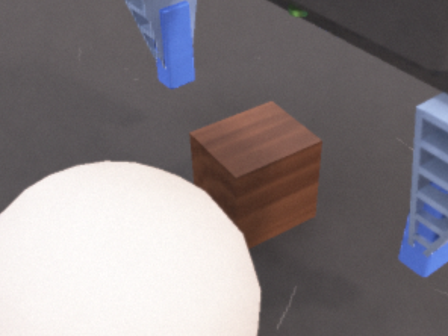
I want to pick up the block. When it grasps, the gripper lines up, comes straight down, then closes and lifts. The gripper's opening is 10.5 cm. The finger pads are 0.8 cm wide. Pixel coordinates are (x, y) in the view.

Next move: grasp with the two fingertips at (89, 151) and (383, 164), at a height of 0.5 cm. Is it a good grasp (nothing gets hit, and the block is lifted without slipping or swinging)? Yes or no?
No
